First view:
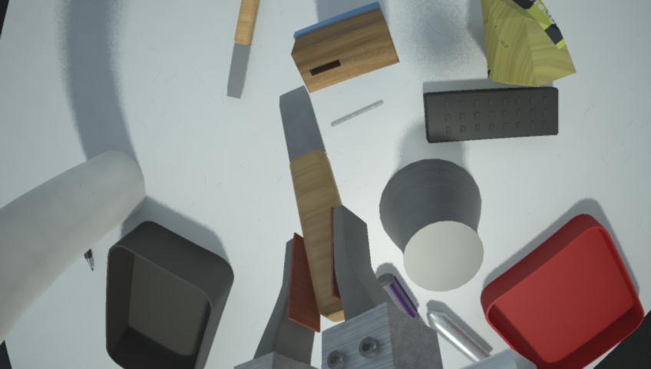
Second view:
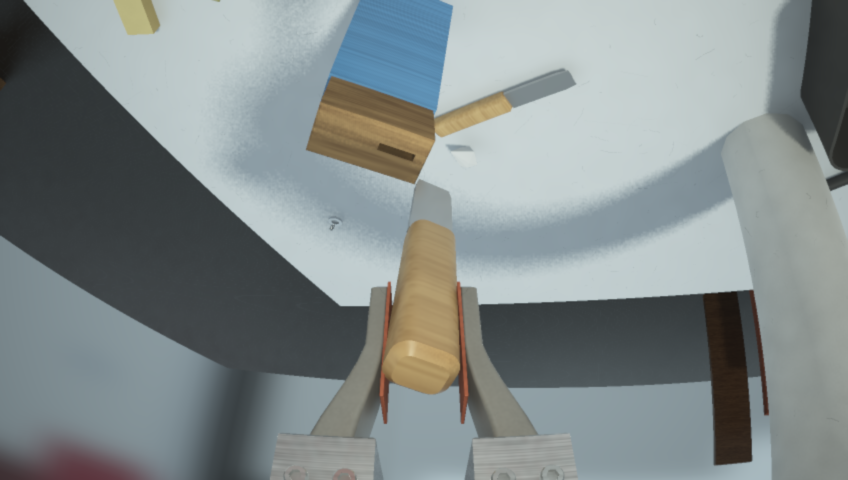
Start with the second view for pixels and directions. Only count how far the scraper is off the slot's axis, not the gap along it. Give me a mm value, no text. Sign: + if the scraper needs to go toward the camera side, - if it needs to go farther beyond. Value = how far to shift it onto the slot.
6
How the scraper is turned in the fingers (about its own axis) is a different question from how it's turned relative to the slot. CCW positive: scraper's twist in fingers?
-23°
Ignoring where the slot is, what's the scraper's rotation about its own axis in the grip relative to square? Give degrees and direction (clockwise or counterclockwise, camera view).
23° clockwise
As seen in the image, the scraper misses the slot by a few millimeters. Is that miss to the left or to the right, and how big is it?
To the right, 15 mm
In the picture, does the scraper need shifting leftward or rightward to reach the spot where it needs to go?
It needs shifting leftward.
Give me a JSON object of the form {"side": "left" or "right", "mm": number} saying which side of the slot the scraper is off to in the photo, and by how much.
{"side": "right", "mm": 15}
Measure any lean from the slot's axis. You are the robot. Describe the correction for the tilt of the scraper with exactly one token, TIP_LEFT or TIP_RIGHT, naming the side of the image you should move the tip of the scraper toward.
TIP_LEFT
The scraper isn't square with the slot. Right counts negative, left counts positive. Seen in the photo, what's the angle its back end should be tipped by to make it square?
-3°
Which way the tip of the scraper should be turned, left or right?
It should be turned to the left.
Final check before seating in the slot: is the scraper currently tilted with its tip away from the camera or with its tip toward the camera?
It is tilted with its tip 15° away from the camera.
